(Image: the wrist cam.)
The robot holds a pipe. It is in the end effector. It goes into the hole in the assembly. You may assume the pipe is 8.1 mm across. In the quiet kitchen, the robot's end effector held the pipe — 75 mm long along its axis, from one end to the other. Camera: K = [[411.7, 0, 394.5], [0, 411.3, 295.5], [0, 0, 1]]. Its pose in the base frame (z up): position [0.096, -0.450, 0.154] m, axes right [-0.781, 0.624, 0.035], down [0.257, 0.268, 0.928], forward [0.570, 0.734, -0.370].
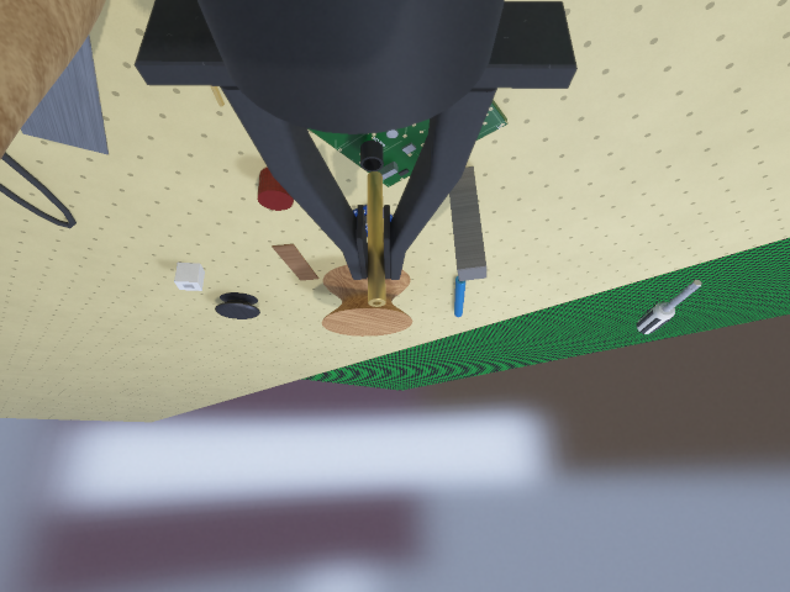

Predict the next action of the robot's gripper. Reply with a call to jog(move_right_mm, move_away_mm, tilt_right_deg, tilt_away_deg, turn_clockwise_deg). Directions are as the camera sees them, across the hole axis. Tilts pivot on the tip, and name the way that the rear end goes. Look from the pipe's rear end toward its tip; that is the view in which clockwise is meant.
jog(-1.3, 3.8, 0, 5, 0)
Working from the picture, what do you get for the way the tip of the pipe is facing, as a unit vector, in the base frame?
[0.05, 0.07, -1.00]
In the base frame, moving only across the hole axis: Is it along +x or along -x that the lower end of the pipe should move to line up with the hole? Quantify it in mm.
+x, 4 mm
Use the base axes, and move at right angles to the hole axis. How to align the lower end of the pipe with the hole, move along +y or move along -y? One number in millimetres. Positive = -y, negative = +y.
-2
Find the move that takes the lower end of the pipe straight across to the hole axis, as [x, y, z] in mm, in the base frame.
[3.5, 2.0, 0.0]
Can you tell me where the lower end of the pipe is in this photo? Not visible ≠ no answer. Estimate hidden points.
[374, 176]
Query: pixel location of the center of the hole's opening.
[372, 164]
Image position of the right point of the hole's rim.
[381, 164]
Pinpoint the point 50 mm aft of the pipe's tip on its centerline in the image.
[376, 256]
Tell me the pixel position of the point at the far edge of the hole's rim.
[372, 170]
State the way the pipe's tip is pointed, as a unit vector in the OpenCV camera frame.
[-0.04, -0.89, 0.45]
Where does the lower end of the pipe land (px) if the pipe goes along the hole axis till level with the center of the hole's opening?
[374, 159]
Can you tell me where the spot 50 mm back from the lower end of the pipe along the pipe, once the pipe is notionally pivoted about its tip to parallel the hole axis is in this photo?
[376, 260]
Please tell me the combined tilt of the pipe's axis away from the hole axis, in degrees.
5°
